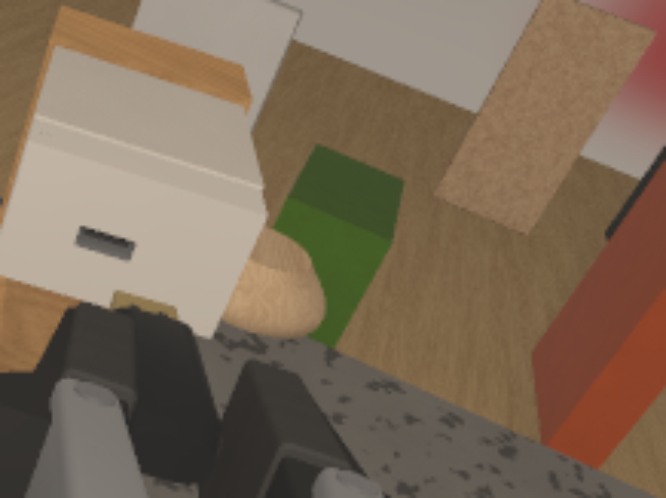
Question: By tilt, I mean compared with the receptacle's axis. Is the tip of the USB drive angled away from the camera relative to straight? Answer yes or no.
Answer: yes

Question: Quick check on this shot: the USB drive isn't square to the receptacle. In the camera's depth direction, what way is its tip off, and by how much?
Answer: Away from the camera, 6.0°

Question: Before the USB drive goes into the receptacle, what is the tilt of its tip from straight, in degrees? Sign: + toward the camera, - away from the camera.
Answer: -6.0°

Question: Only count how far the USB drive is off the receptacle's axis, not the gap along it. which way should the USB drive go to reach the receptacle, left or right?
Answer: left

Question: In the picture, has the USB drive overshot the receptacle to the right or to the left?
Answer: It has overshot to the right.

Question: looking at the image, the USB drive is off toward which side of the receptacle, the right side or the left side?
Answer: the right side

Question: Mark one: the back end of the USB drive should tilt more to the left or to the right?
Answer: left

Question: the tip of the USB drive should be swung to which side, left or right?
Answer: right
